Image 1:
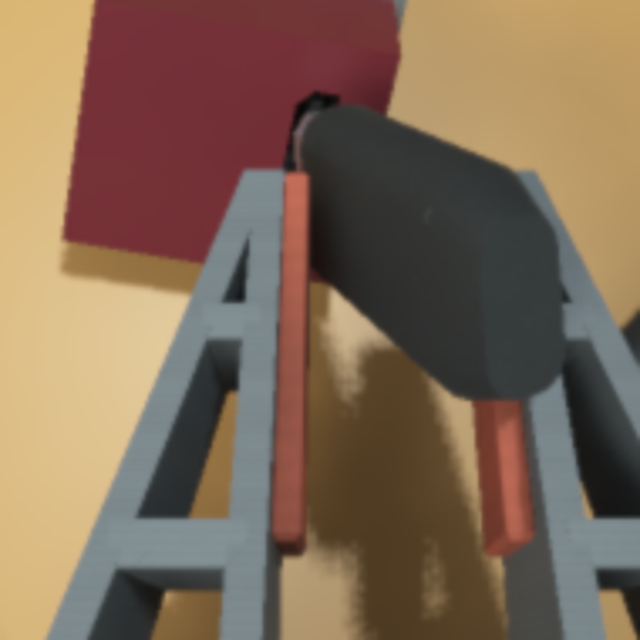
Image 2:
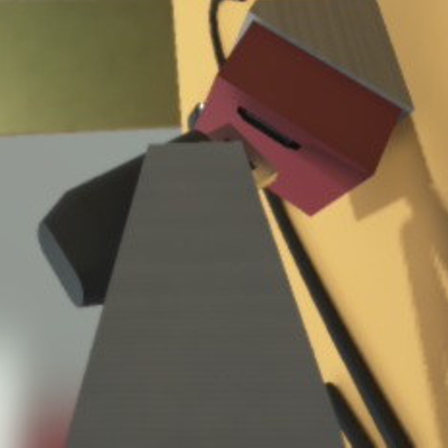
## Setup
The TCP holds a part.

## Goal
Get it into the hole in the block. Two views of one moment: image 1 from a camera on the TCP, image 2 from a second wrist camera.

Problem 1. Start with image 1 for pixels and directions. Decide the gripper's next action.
Tilt the part's tail end 22° left and 21° away from the camera, pivoting on its leading end. Roll it 11° clockwise, as seen from its tail end. Shift the part 0.7 mm left. Then slide it straight in.
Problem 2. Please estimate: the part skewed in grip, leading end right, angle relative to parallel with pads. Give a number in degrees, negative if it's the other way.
-23
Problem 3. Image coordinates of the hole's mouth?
[308, 143]
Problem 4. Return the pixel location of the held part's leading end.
[313, 171]
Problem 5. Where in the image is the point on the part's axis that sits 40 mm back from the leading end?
[496, 288]
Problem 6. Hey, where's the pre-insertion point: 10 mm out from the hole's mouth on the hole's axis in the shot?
[306, 191]
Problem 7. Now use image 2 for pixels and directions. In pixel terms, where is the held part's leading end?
[250, 152]
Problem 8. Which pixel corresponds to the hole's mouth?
[266, 129]
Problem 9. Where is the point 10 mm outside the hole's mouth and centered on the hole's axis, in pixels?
[244, 169]
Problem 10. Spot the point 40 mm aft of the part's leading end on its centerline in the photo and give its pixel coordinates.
[80, 251]
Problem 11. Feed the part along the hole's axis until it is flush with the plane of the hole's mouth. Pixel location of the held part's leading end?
[265, 127]
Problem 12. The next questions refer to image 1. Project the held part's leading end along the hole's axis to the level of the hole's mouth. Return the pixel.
[314, 140]
